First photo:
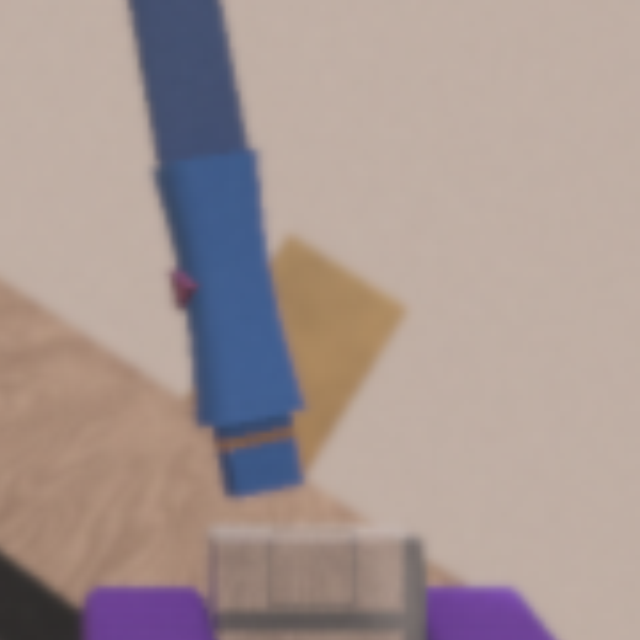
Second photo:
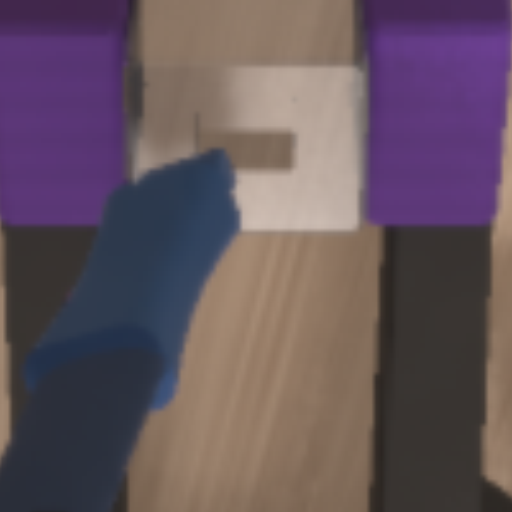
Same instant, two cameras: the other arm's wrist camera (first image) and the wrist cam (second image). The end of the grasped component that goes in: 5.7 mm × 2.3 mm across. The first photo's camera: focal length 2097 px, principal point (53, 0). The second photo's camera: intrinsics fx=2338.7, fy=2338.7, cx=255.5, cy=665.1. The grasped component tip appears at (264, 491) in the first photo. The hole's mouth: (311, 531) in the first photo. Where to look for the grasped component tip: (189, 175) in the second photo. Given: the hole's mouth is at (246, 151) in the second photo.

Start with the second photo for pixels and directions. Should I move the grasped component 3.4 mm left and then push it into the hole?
Not yet. That move goes the wrong way. Swing the grasped component's tail end 10 degrees right, pivoting on its tip. Roll it 22 degrees clockwise, as seen from its tail end. Move the grasped component 3.4 mm right. Then push it straight in.

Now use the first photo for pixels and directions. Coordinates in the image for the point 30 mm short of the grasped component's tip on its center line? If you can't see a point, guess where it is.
(192, 94)

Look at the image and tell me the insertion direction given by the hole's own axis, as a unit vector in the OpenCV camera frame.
[0.00, 0.99, -0.17]

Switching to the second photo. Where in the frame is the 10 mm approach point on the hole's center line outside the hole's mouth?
(245, 222)

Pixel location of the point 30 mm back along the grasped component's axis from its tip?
(77, 428)

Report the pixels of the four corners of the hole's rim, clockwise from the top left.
(197, 130), (295, 130), (294, 171), (197, 171)

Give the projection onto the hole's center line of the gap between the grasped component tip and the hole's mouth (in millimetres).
2.9 mm

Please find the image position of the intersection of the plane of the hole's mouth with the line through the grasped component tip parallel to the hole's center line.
(190, 155)

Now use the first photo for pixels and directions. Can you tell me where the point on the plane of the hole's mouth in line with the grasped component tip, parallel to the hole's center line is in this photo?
(265, 531)

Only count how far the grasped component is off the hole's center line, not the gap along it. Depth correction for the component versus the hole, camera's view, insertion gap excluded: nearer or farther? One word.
farther

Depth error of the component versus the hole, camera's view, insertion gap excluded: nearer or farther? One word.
nearer
